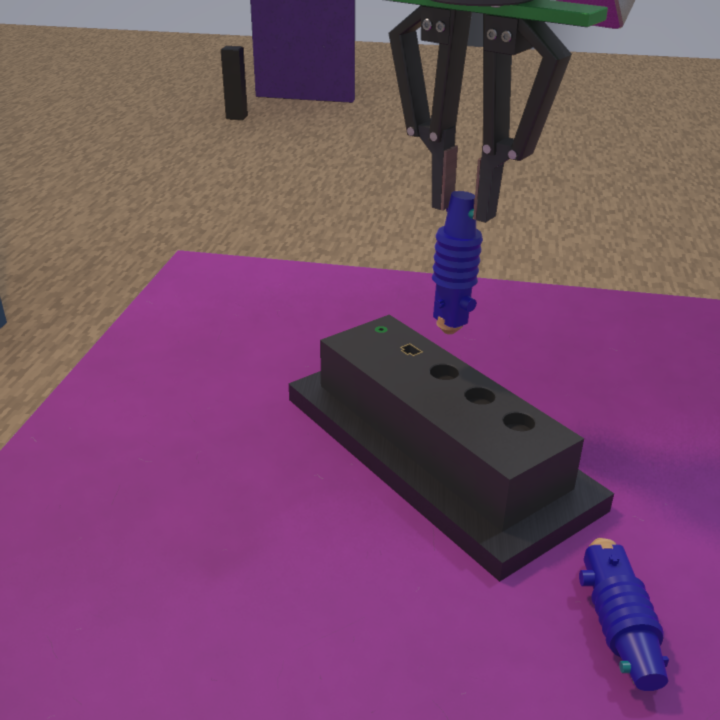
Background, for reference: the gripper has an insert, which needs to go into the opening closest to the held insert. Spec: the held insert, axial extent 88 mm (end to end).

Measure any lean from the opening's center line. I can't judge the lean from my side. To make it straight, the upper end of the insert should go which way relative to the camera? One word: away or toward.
toward
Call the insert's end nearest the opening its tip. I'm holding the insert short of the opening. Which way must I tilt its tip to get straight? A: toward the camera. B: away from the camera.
B
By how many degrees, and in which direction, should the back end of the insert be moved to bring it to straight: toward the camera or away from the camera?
2°, toward the camera
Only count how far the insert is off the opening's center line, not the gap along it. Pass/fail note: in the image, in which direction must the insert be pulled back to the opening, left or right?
Left
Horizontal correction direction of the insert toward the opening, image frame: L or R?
L
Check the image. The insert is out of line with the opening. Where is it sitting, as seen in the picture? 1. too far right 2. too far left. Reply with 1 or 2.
1
